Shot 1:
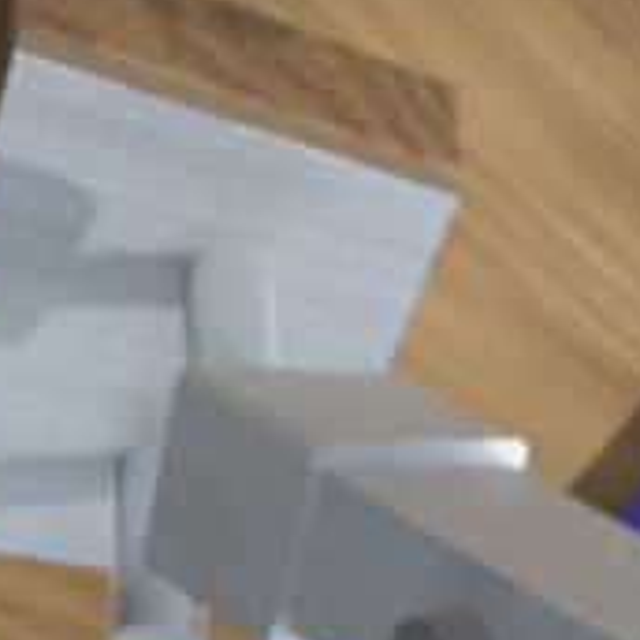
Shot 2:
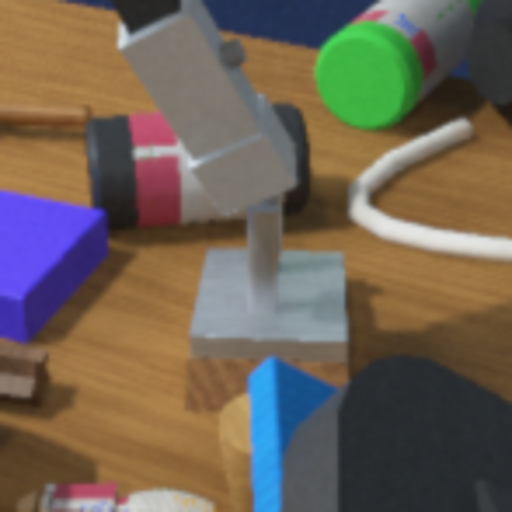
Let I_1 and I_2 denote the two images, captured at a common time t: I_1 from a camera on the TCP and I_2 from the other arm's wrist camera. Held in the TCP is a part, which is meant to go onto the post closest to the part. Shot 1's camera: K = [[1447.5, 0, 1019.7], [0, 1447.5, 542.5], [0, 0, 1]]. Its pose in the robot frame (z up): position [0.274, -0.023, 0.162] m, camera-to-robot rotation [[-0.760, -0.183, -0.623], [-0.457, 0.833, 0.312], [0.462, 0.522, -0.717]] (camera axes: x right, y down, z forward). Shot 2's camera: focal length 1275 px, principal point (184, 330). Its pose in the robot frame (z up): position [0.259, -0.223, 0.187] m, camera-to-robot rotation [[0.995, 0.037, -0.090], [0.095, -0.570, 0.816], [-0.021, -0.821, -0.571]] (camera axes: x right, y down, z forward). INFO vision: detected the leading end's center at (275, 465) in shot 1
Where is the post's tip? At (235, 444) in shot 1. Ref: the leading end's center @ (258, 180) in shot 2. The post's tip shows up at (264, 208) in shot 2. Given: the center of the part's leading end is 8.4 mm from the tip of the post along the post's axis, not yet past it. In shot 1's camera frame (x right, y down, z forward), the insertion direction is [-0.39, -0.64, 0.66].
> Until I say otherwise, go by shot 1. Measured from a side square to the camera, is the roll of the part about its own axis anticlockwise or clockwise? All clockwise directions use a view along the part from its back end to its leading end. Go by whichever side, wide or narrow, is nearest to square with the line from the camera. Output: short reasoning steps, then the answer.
Across its leading end, its midline runs from (255, 559) to (296, 368)
Square to the camera, that would run from (211, 551) to (337, 381)
So it's rolled about 29° anticlockwise
Answer: anticlockwise

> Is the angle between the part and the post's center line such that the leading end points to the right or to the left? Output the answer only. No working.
left

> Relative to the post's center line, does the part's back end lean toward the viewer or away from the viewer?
toward

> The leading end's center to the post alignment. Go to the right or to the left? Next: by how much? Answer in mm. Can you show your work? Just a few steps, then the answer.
Leading end at (275, 465), post at (235, 444)
Gap along the axis ≈ 8.4 mm
Pushed straight on, it lands at (270, 404)
Its miss has a component of 37.7 px to the right
Scale that way ≈ 13.63 px/mm
Offset = 37.7 / 13.63 = 2.8 mm
Answer: left, 2.8 mm

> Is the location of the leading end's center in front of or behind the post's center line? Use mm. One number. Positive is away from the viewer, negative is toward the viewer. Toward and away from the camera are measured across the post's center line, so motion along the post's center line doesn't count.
-4.0

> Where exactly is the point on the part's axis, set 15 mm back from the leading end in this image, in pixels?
(399, 540)

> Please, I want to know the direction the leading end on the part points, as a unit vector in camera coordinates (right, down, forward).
[-0.83, -0.39, 0.41]

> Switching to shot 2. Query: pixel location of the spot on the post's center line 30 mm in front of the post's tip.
(267, 81)

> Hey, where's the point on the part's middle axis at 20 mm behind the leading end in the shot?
(217, 115)

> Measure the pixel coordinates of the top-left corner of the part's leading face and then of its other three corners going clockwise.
(221, 174), (294, 143), (298, 186), (221, 218)

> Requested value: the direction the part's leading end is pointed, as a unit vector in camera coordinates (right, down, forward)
[0.48, 0.64, 0.61]

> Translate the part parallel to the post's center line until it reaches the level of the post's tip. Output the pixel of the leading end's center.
(257, 215)
